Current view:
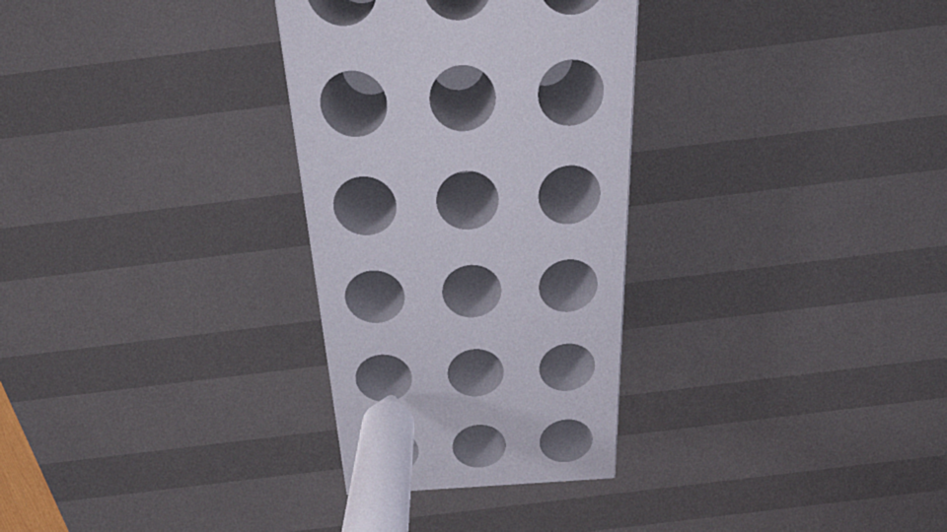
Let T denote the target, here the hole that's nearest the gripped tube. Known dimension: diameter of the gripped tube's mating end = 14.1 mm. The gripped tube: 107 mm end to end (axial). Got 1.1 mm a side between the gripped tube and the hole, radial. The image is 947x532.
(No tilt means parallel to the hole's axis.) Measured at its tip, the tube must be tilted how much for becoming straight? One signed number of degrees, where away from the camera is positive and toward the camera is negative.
-5°
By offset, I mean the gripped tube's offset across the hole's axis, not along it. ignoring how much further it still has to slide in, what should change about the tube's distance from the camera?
make it closer
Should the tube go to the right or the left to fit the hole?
It should go to the left.
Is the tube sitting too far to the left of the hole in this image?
No
